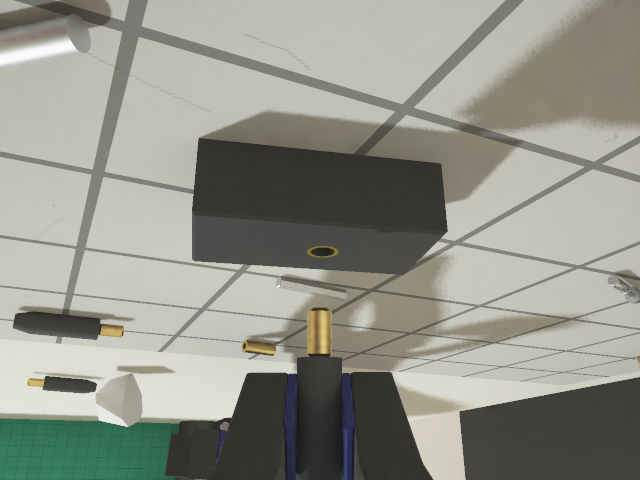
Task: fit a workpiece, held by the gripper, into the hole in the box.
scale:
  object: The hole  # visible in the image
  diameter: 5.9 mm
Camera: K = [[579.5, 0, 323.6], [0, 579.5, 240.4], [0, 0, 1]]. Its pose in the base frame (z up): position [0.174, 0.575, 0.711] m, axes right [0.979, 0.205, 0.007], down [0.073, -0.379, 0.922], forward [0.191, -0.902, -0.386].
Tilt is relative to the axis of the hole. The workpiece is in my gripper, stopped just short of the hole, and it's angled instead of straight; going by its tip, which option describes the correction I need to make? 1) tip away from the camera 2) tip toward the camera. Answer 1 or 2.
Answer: 1
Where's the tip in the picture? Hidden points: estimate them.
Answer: (319, 308)
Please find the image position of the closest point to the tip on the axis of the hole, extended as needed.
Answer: (323, 314)
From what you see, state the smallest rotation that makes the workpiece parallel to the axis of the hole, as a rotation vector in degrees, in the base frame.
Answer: [-8, -1, 0]
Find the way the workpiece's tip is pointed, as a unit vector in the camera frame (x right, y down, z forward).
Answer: [0.00, -0.97, 0.25]
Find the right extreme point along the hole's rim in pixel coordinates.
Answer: (334, 251)
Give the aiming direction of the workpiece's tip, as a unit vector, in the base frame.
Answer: [-0.02, 0.15, -0.99]
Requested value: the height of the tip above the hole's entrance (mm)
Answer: 15.9 mm
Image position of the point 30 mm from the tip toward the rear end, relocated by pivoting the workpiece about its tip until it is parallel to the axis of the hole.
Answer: (320, 448)
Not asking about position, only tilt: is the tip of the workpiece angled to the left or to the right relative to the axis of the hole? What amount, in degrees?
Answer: 0 deg
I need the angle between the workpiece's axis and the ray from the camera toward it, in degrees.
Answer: 82 deg
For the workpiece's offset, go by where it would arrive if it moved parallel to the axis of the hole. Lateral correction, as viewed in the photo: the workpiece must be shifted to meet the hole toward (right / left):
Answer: Right
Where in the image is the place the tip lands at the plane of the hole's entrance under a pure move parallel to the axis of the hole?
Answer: (319, 243)
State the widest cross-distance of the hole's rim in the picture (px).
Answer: 24 px
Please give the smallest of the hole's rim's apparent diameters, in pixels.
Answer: 9 px
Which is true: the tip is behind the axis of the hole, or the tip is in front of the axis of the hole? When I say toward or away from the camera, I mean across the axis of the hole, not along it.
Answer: In front
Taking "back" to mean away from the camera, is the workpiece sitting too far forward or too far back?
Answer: too far forward
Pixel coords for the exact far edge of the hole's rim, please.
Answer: (322, 256)
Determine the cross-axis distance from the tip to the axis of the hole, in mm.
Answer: 5.2 mm
